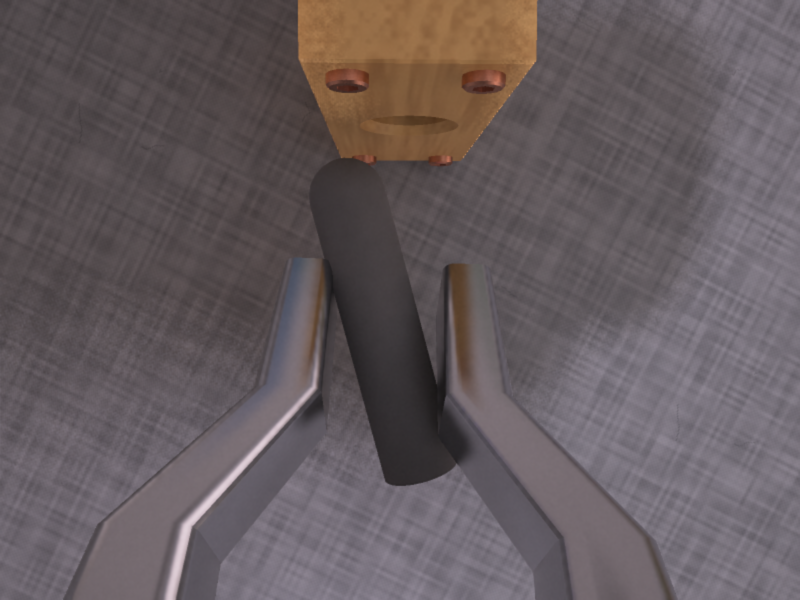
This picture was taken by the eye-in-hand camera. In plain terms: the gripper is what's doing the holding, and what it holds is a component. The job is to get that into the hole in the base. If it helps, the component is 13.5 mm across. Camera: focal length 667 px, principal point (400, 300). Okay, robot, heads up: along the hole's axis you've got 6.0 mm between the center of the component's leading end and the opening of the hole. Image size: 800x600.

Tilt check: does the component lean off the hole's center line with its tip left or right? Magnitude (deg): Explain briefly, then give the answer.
Tip at (337, 159)
50 mm back along its center line: (410, 432)
If it were straight, that would be at (338, 443)
The difference has a component of 71.9 px right
At about 5.6 px/mm, that's 71.9 / 5.6 = 12.8 mm
Its tail end leans asin(12.8 / 50) = 15° that way, so its tip points left
Answer: 15° left

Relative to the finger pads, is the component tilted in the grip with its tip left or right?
Left

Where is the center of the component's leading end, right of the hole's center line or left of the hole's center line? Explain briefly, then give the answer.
Tip at (337, 159), hole at (408, 126)
Gap along the axis ≈ 6.0 mm
Pushed straight in, it lands at (337, 124)
Its miss has a component of 71.4 px left
Scale that way ≈ 5.75 px/mm
Offset = 71.4 / 5.75 = 12.4 mm
Answer: Left

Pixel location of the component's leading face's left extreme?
(330, 161)

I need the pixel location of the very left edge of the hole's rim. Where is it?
(368, 126)

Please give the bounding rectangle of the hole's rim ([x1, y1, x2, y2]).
[369, 117, 449, 133]

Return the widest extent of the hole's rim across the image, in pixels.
80

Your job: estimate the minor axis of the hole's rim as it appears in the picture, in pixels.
16

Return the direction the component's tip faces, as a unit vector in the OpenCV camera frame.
[-0.26, -0.96, -0.08]

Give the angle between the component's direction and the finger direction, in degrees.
43
